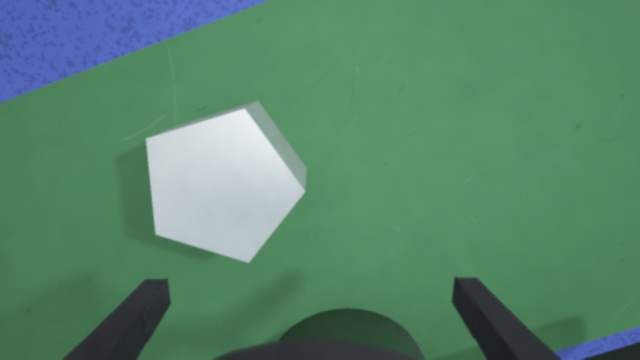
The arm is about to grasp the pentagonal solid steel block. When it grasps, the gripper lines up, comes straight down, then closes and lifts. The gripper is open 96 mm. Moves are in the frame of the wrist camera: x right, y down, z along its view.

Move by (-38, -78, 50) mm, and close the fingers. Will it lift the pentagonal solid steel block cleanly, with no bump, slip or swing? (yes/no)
no
